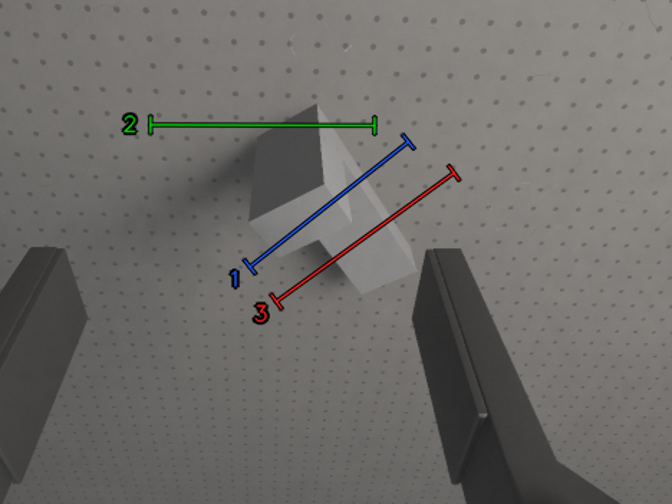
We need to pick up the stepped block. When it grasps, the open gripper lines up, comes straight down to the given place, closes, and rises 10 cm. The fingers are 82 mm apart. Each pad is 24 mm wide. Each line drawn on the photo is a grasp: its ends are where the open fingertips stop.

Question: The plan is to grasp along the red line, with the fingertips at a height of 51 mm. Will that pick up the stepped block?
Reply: No.
